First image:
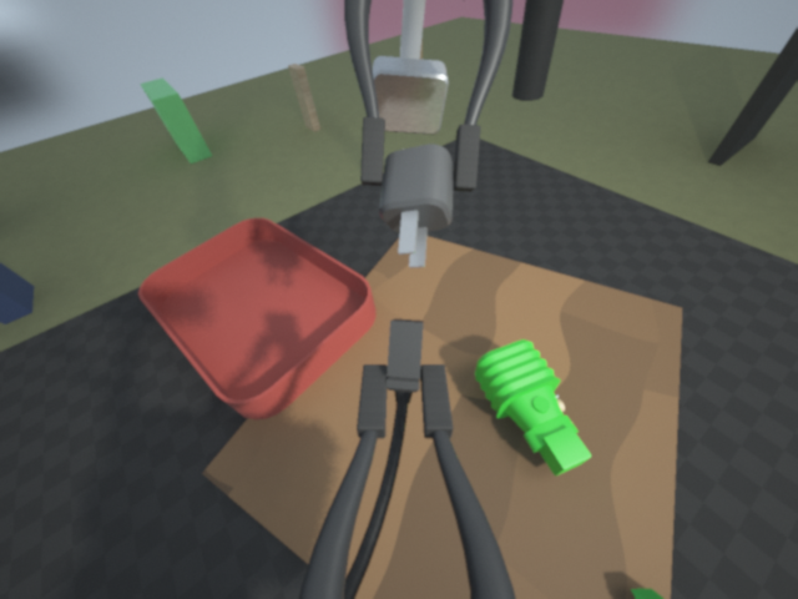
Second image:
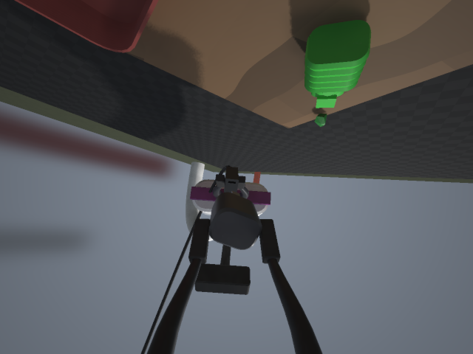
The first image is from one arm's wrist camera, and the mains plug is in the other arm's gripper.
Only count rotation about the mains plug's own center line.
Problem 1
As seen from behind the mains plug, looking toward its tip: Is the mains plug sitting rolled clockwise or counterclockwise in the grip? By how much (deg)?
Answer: Clockwise, 23°
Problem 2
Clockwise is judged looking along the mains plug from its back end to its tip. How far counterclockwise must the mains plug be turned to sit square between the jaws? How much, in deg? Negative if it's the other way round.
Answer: 23
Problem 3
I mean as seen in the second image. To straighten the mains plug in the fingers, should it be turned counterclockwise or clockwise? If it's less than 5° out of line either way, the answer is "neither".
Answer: Counterclockwise
